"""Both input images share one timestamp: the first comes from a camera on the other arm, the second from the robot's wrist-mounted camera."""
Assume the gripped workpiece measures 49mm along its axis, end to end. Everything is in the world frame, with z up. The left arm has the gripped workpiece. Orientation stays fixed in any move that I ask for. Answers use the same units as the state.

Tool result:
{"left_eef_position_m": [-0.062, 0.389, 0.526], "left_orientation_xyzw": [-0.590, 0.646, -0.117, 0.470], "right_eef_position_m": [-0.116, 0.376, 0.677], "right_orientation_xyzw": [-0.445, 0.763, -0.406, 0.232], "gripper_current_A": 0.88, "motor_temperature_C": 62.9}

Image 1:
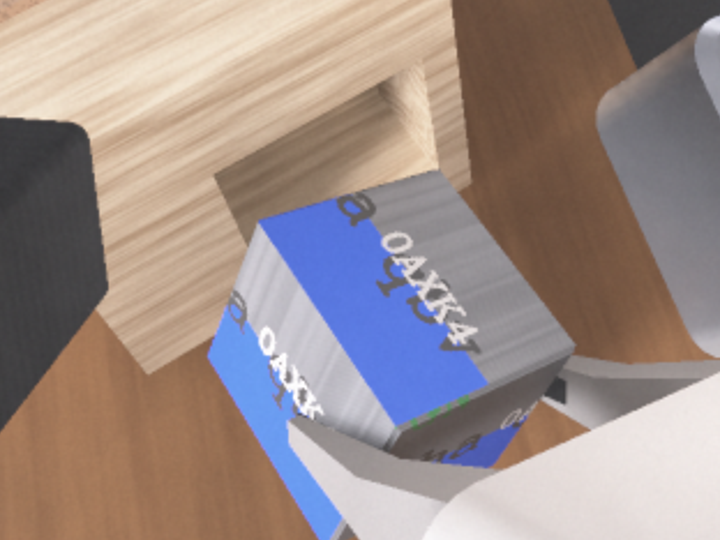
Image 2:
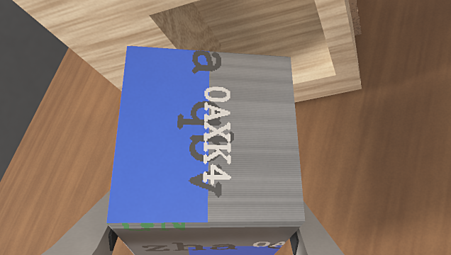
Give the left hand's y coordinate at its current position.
0.389
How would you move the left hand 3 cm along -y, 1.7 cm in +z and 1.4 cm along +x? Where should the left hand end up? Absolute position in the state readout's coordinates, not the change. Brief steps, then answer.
Now at [-0.062, 0.389, 0.526]
Move by [0.014, -0.030, 0.017]
x: -0.062 + 0.014 = -0.048
y: 0.389 - 0.030 = 0.359
z: 0.526 + 0.017 = 0.543
Final answer: [-0.048, 0.359, 0.543]
